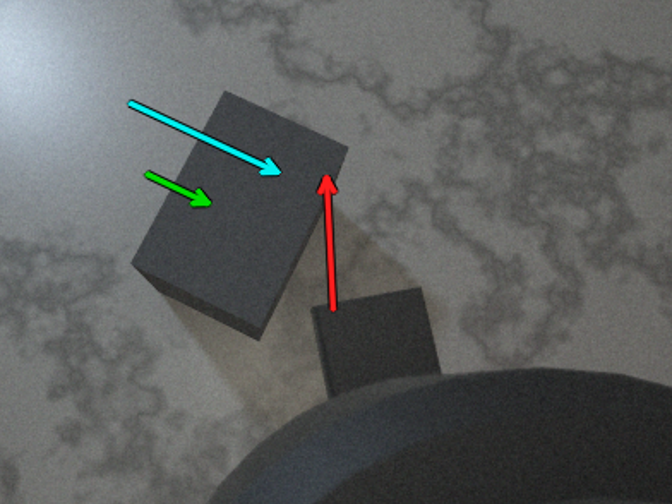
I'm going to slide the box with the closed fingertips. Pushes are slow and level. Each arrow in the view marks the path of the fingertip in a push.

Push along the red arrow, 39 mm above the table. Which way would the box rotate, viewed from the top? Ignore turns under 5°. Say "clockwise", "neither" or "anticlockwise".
anticlockwise
